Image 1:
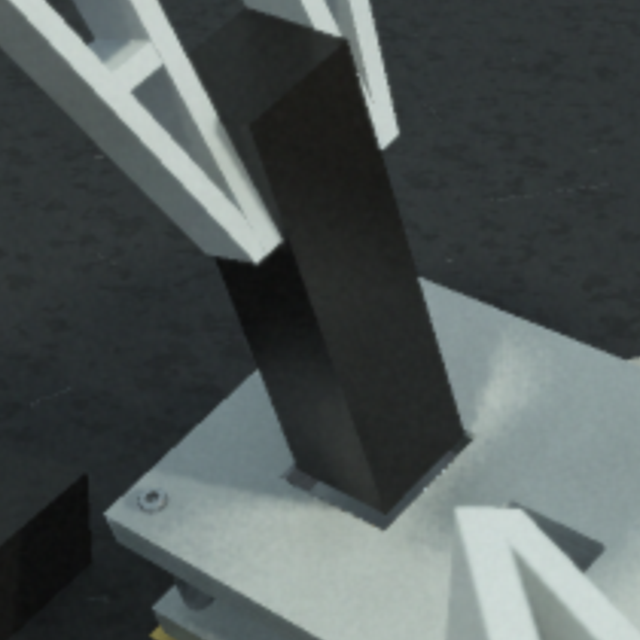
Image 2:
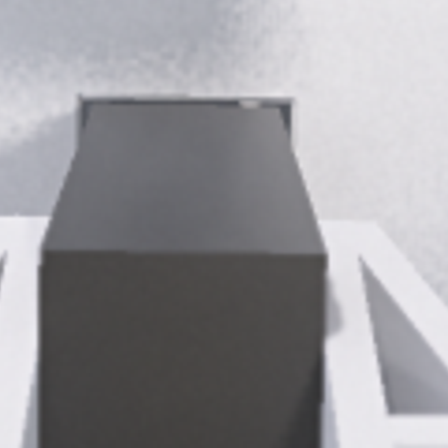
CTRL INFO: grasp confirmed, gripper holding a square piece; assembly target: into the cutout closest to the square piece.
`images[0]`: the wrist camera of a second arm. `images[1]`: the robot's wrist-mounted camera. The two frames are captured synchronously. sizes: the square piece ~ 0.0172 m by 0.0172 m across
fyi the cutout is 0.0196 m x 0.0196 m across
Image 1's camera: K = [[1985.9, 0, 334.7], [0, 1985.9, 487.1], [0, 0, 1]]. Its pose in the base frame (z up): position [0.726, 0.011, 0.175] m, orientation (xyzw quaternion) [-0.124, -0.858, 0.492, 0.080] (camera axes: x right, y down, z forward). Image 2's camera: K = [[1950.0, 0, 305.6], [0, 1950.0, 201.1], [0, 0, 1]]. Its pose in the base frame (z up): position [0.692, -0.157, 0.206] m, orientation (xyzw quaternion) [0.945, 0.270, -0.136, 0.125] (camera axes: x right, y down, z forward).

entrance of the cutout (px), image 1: (377, 457)
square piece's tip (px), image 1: (380, 452)
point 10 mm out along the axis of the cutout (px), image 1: (360, 408)
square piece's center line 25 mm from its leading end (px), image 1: (336, 323)
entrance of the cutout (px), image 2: (185, 204)
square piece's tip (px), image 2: (185, 195)
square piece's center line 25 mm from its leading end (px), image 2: (184, 249)
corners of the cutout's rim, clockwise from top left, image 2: (82, 99), (291, 103), (286, 305), (81, 303)
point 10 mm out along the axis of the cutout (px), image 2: (185, 224)
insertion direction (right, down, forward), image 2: [-0.06, -0.18, 0.98]
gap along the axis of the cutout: 1.6 mm
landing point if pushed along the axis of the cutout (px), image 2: (185, 192)
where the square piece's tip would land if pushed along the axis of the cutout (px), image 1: (383, 459)
